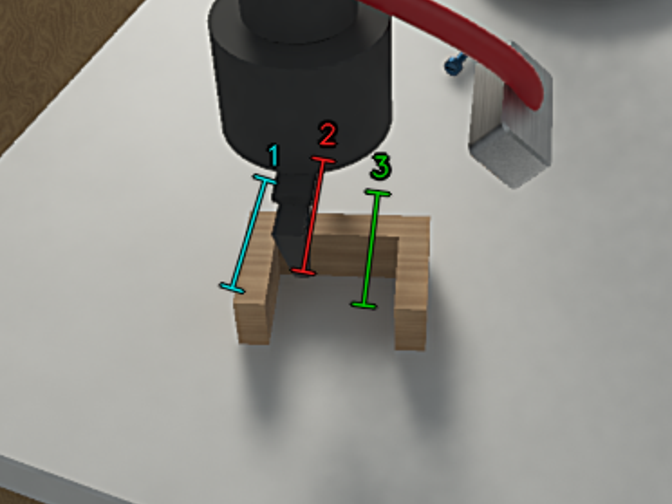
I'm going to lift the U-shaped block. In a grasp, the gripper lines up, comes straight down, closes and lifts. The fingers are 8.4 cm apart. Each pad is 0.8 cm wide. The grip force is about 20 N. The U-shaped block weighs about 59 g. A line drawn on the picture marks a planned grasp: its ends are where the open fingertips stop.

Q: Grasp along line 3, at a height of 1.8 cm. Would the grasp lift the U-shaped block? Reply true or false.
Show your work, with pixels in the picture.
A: Open fingertips: (363, 305) and (377, 192)
Way in: clear.
The fingers overlap it by 1.3 cm from their tips.
Width at the pads: 1.5 cm
Once gripped, the pads press on it head-on.
Weight: about 59 g
Center of mass: (337, 268), 2.4 cm horizontally from the middle of where it's gripped
The pads can hold that.
Answer: true
